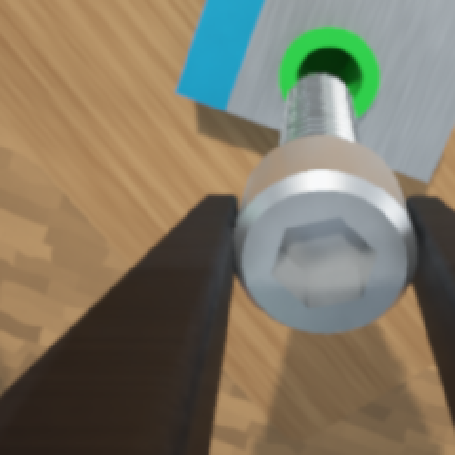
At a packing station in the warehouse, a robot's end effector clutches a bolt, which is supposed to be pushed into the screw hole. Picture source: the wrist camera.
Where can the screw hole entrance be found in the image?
[329, 78]
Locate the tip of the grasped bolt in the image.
[318, 104]
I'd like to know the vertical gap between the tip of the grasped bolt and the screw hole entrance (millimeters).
10.3 mm
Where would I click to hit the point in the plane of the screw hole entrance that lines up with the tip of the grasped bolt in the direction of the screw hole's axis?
[318, 93]
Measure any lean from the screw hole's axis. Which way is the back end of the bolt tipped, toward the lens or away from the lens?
Away from the lens
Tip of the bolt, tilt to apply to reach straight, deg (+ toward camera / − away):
-2°
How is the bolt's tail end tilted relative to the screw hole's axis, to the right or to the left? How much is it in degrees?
left, 1°
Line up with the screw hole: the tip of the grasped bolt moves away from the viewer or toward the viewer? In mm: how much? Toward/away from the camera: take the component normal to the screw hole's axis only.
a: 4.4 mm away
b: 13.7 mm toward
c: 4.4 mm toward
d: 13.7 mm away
c
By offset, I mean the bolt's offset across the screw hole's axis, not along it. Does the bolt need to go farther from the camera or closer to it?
Closer to the camera, by 4.4 mm.
